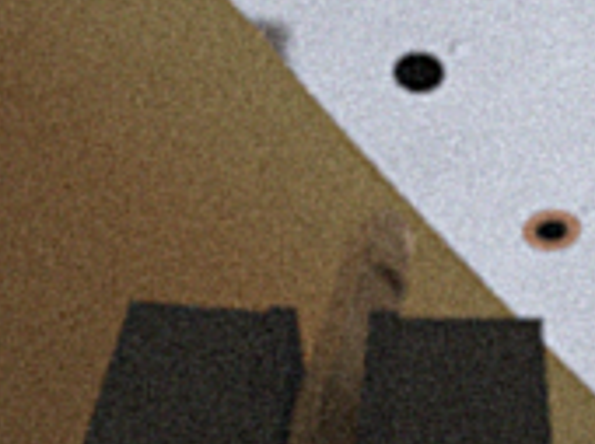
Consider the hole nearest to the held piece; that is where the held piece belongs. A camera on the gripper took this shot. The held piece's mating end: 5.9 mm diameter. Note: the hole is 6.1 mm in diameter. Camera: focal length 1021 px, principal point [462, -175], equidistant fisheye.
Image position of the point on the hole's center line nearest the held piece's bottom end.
[413, 152]
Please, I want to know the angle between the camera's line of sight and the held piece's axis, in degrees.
42
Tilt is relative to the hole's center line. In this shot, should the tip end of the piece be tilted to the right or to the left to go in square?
It should be tilted to the left.
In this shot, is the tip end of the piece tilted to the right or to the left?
It's tilted to the right.
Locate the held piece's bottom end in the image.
[390, 218]
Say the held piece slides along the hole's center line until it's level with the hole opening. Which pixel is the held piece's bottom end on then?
[397, 137]
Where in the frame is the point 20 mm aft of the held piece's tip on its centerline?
[354, 357]
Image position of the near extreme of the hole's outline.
[420, 50]
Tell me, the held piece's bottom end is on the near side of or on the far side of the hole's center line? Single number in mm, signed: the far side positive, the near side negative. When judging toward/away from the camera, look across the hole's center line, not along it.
+9.5
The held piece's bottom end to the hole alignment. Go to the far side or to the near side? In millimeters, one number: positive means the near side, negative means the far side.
+9.5
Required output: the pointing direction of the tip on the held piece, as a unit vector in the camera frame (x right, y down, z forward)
[0.11, -0.32, 0.94]
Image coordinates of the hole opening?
[418, 72]
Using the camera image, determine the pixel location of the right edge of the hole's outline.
[446, 75]
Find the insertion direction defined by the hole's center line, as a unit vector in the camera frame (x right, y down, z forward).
[0.00, -0.36, 0.93]
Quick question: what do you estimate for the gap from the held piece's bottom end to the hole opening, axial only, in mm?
14.0
